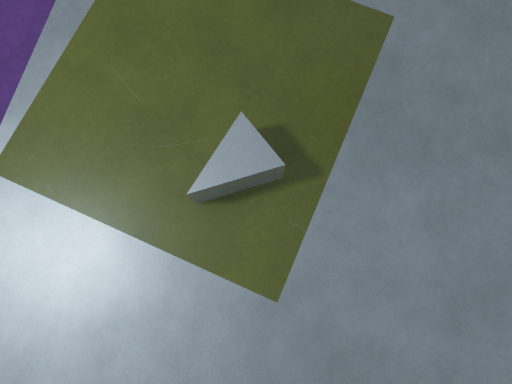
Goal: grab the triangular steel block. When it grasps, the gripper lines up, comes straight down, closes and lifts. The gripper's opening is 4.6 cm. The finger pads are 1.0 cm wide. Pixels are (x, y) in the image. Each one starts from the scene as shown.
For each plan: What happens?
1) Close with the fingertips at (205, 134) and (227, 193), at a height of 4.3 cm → The fingers miss it, and close on air.
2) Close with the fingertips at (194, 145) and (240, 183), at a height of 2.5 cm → A finger hits the triangular steel block on the way in.
